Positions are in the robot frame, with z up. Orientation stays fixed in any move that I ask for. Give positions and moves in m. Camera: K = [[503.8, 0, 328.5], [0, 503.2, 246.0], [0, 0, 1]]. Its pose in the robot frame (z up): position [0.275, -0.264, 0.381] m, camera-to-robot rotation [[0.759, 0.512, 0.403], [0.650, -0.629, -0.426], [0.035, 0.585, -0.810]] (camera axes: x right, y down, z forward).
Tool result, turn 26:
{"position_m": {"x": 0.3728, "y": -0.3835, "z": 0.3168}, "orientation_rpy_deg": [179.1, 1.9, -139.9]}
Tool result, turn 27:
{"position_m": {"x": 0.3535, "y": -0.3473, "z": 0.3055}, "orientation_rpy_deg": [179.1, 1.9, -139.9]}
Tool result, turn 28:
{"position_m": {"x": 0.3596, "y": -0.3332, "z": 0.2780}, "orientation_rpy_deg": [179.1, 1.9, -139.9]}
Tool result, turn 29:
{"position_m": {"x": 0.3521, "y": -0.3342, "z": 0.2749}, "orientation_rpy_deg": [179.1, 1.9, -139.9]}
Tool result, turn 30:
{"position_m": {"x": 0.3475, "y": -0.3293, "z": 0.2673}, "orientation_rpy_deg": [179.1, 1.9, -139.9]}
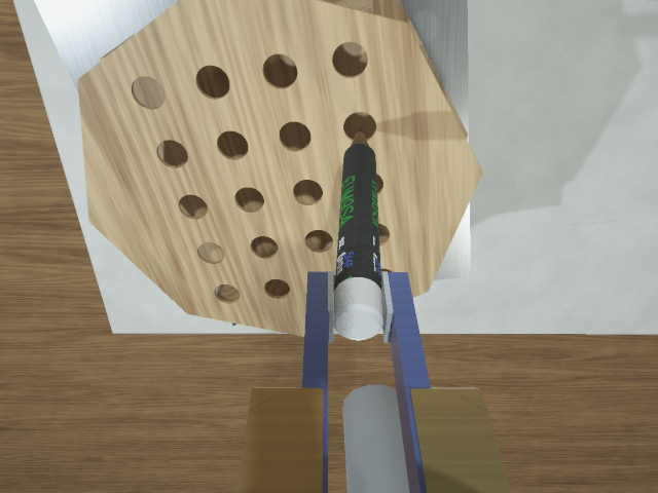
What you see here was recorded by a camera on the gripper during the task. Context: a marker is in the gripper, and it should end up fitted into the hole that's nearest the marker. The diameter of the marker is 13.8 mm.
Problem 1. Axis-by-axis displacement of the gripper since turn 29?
{"x": -0.0046, "y": 0.0049, "z": -0.0076}
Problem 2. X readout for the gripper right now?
0.3475 m
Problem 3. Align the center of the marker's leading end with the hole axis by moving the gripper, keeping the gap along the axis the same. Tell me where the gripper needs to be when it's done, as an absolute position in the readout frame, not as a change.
{"x": 0.3475, "y": -0.3294, "z": 0.2673}
